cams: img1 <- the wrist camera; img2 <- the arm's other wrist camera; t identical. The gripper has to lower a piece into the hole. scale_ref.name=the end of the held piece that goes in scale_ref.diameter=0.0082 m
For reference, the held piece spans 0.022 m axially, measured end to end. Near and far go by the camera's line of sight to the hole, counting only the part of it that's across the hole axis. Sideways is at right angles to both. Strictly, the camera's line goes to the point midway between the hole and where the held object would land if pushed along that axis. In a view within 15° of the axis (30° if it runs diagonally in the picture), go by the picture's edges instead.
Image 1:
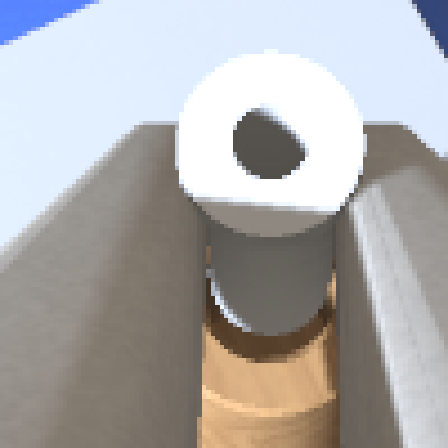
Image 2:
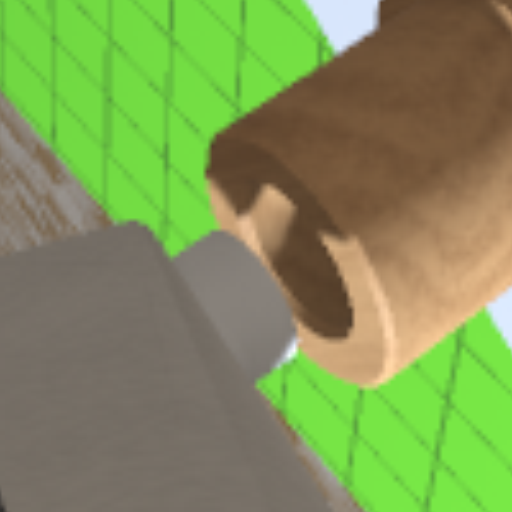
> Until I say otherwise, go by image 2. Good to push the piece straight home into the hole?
Yes. It's lined up and straight, so guide it straight in.
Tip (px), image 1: [270, 271]
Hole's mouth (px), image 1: [270, 283]
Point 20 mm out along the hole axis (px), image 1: [270, 169]
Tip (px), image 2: [251, 293]
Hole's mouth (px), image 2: [292, 260]
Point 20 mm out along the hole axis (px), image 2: [10, 458]
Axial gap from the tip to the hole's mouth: 3.4 mm
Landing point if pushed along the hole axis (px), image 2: [295, 262]
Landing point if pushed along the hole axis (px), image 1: [270, 288]
